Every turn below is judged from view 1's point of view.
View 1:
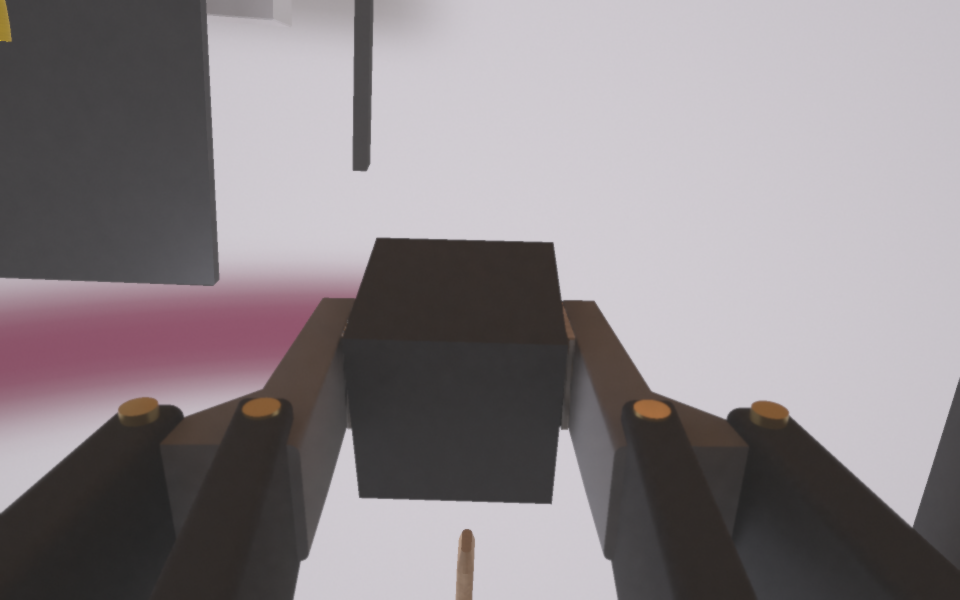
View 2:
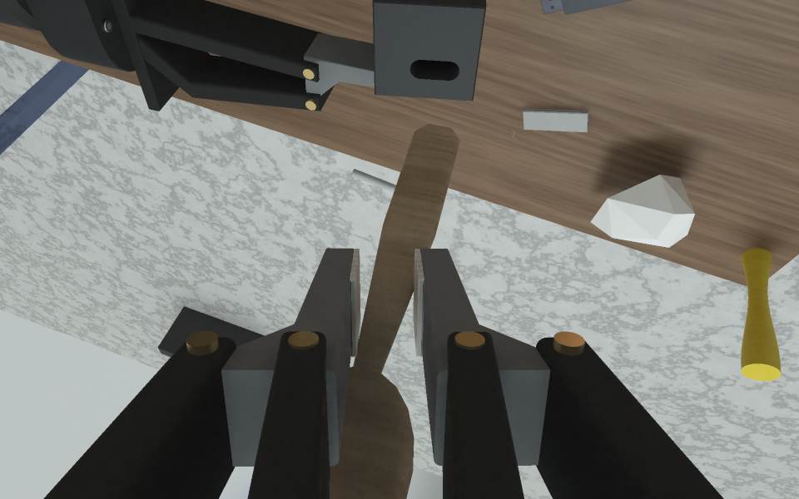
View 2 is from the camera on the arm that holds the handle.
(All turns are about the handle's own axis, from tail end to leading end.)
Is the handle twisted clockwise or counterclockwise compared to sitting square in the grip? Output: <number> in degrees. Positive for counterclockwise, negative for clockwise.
-0.5
